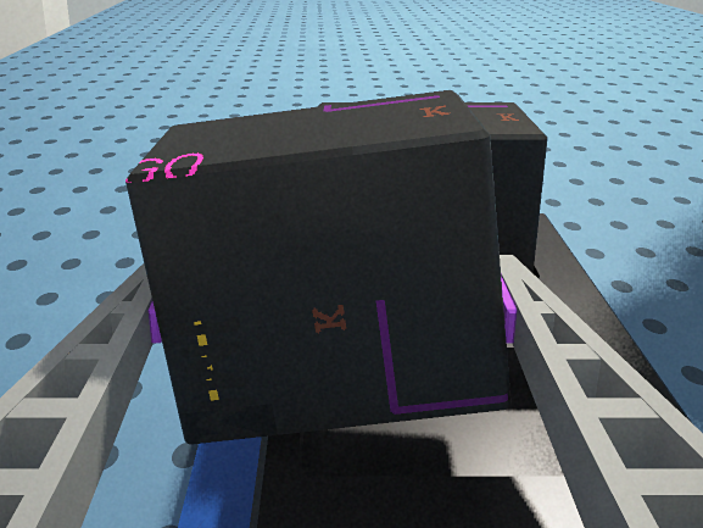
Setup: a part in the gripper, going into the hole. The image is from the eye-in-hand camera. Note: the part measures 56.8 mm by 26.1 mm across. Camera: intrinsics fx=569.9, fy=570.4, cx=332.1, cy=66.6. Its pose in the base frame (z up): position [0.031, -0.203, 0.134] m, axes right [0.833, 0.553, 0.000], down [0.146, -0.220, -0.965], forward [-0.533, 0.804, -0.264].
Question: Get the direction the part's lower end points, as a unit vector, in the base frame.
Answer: [0.14, 0.03, -0.99]
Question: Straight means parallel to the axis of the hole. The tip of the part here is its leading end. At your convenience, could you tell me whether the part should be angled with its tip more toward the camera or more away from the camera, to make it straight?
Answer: Away
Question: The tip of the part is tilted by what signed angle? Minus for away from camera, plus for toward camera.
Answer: +2°
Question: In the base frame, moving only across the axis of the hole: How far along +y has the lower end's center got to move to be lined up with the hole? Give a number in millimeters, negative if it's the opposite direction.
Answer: 11.2
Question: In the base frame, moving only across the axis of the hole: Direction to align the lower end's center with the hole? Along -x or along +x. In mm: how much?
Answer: 18.6 mm +x
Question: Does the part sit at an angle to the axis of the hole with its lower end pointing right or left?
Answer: right
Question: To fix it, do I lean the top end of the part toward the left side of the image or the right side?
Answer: Right side
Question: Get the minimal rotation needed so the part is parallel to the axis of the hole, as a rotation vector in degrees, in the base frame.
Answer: [-2, 8, 0]
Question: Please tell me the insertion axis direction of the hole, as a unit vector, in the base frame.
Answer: [0.00, 0.00, -1.00]
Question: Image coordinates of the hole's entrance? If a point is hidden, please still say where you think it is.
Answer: (457, 403)
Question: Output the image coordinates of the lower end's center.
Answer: (345, 375)
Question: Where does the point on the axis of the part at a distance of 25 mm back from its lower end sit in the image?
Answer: (327, 258)
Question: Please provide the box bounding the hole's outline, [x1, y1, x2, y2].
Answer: [297, 347, 654, 476]
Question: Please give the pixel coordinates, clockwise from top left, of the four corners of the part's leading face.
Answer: (217, 347), (473, 318), (506, 409), (189, 444)
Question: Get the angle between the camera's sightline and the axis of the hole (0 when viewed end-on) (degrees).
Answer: 45
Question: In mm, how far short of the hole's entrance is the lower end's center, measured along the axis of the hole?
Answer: 5.8 mm
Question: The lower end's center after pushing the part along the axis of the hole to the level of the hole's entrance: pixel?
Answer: (345, 399)
